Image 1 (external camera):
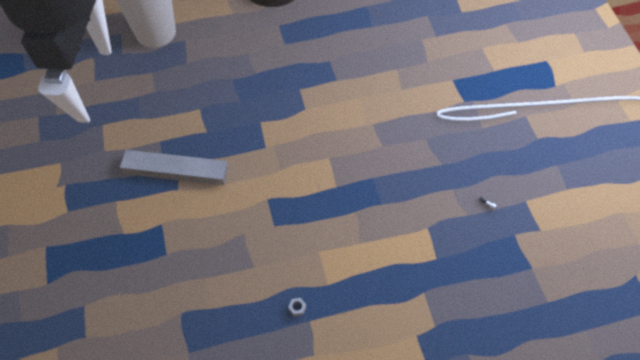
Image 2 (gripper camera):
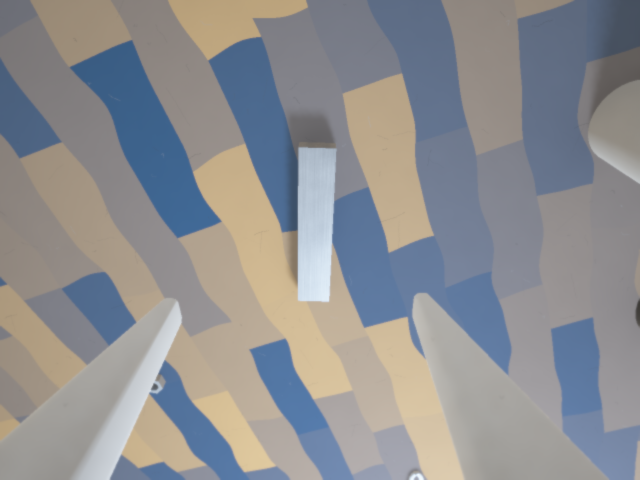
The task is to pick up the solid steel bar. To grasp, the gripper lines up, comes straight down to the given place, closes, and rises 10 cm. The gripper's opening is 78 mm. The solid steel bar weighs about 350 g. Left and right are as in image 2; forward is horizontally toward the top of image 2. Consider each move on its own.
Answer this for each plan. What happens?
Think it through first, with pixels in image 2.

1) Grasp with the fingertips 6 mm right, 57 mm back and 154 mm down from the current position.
Open fingertips: (265, 243) and (369, 241)
Their height above the table: 8 mm
Way in: clear.
The fingers overlap it by 7 mm from their tips.
Width at the pads: 24 mm
Once gripped, the pads press on it head-on.
Weight: about 350 g
Center of mass: (315, 227), 12 mm horizontally from the middle of where it's gripped
The pads can hold that.
Answer: It's held firmly, and lifts cleanly.

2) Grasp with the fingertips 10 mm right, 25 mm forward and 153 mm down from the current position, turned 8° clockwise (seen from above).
Open fingertips: (263, 126) and (382, 139)
Their height above the table: 9 mm
Way in: clear.
Between the pads: nothing. They close 2 mm to the side of it.
Answer: The fingers miss it, and close on air.

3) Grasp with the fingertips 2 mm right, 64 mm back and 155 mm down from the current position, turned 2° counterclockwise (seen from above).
Open fingertips: (262, 252) and (363, 247)
Their height above the table: 7 mm
Way in: clear.
The fingers overlap it by 8 mm from their tips.
Width at the pads: 24 mm
Once gripped, the pads press on it about 5° from head-on.
Weight: about 350 g
Center of mass: (315, 227), 19 mm horizontally from the middle of where it's gripped
The pads can hold that.
Answer: It's held firmly, and lifts cleanly.

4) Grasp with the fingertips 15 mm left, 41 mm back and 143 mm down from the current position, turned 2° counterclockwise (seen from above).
Open fingertips: (233, 232) and (343, 227)
Their height above the table: 19 mm
Way in: clear.
Between the pads: nothing. They close 4 mm short of it.
Answer: The fingers miss it, and close on air.

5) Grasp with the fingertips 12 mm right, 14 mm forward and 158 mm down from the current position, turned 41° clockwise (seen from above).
Open fingertips: (279, 108) and (368, 181)
Their height above the table: 4 mm
Way in: clear.
The fingers overlap it by 11 mm from their tips.
They meet a corner or a slope.
That's too steep for friction to hold.
Answer: It slips out as the fingers close.

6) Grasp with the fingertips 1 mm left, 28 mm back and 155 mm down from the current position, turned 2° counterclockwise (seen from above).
Open fingertips: (253, 208) and (361, 202)
Their height above the table: 7 mm
Way in: clear.
The fingers overlap it by 8 mm from their tips.
Width at the pads: 24 mm
Once gripped, the pads press on it head-on.
Weight: about 350 g
Center of mass: (315, 227), 17 mm horizontally from the middle of where it's gripped
The pads can hold that.
Answer: It's held firmly, and lifts cleanly.
